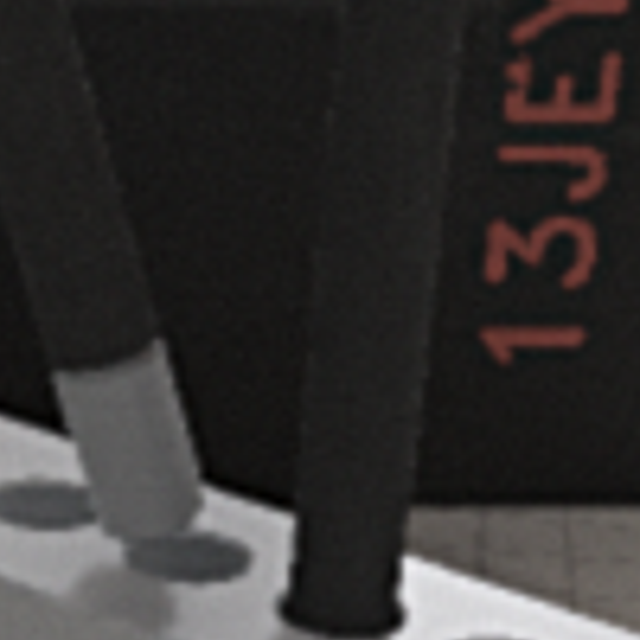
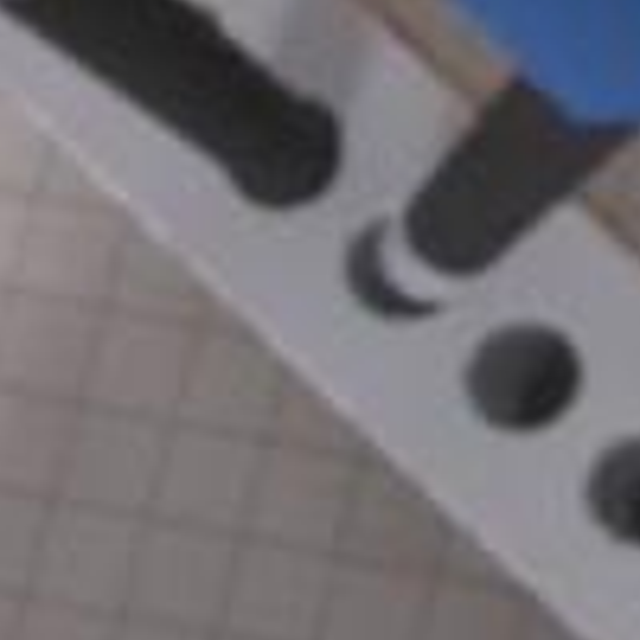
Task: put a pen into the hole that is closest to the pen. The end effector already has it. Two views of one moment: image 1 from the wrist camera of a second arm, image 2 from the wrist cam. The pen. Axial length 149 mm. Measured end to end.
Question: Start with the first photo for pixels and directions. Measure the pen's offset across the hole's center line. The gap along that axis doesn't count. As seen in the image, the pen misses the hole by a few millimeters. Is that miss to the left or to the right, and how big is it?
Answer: To the left, 2.7 mm

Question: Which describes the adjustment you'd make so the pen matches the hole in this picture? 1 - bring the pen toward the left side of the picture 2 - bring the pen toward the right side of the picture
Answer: 2

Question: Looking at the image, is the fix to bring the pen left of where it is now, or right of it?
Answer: The fix is to bring it right.

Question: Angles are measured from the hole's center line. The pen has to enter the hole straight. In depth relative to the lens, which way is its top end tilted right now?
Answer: Toward the lens

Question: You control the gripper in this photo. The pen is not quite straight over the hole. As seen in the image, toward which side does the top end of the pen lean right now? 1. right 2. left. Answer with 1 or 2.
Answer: 2

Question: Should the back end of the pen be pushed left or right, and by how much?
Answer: Right, 18°
